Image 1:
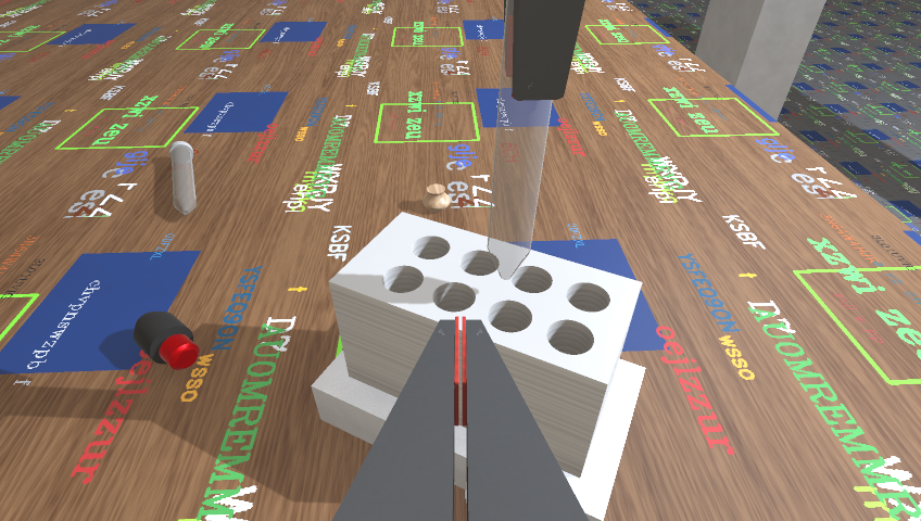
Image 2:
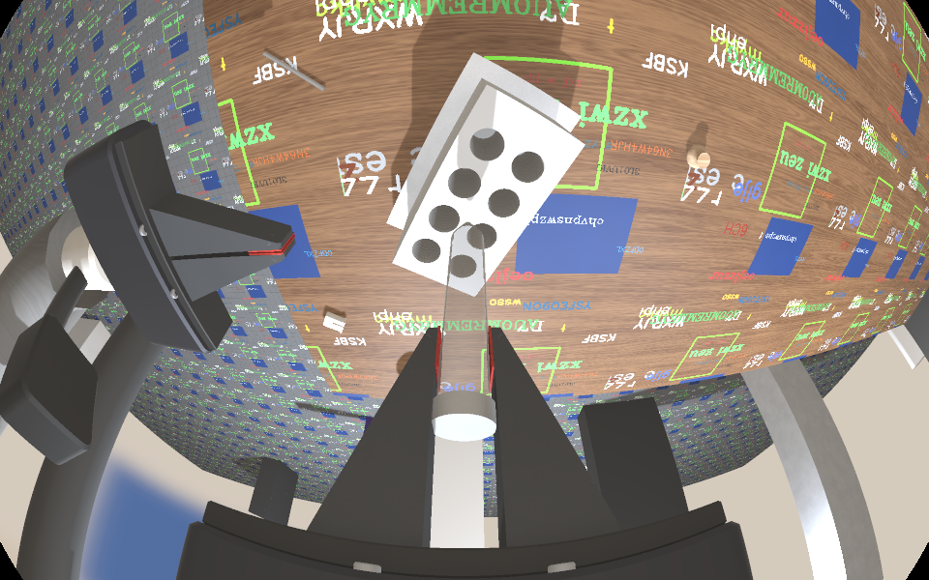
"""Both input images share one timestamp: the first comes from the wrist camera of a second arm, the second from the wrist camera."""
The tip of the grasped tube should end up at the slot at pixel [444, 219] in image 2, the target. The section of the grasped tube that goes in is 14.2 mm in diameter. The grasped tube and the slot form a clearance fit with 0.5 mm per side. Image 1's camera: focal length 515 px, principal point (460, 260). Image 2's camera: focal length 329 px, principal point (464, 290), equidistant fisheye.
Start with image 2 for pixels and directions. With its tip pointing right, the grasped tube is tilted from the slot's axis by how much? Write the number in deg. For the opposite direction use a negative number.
0
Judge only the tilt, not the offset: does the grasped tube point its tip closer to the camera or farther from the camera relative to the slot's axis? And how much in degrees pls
closer, 1°
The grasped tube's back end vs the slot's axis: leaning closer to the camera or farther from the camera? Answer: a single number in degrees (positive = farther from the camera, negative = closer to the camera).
1
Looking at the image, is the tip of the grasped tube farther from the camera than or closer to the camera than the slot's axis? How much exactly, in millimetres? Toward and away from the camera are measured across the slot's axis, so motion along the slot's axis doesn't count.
closer, 2 mm
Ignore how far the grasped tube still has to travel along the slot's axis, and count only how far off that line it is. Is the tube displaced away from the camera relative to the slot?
No
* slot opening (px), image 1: (509, 315)
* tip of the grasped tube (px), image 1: (505, 276)
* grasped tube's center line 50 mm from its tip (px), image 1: (520, 144)
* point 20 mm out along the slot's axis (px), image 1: (513, 270)
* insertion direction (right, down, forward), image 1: [0.00, 0.78, 0.63]
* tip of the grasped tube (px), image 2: (467, 225)
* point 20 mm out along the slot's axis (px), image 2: (441, 240)
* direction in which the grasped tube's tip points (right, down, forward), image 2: [0.02, -0.66, 0.75]
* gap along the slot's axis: 8 mm
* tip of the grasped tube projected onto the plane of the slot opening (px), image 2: (467, 217)
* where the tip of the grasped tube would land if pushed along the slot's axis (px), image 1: (504, 292)
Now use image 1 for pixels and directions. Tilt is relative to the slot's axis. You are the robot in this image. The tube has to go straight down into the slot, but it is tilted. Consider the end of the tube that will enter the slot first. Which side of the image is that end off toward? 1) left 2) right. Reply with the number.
1
